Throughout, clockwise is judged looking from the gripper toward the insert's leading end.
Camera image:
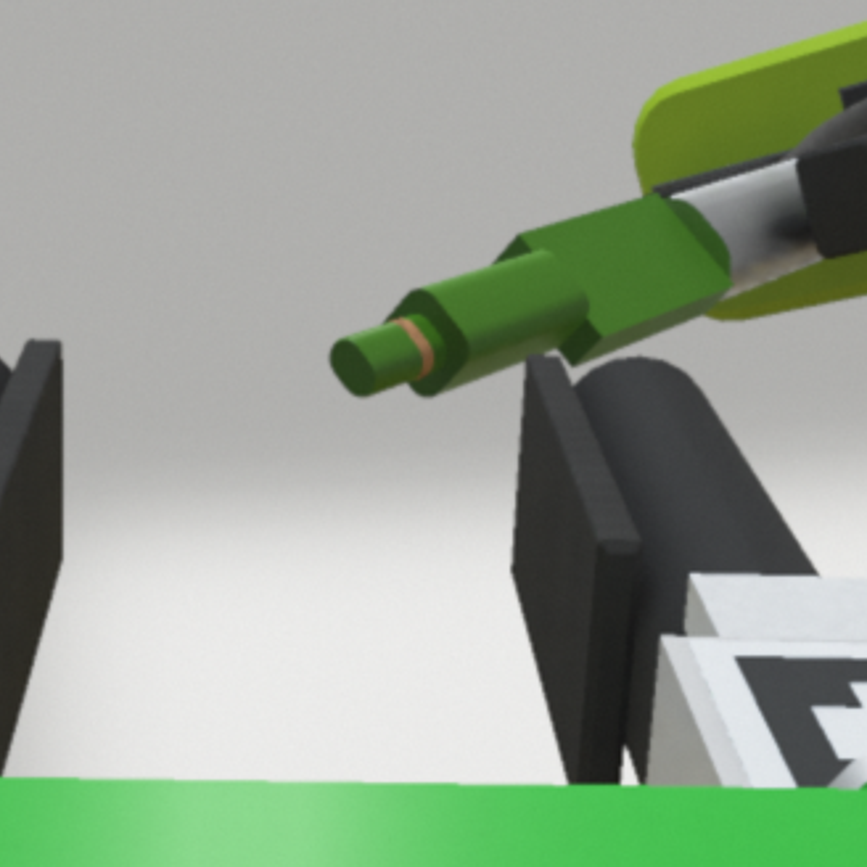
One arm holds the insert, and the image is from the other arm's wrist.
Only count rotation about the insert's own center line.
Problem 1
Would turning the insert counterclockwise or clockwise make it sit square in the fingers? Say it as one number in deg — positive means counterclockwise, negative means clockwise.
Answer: 29
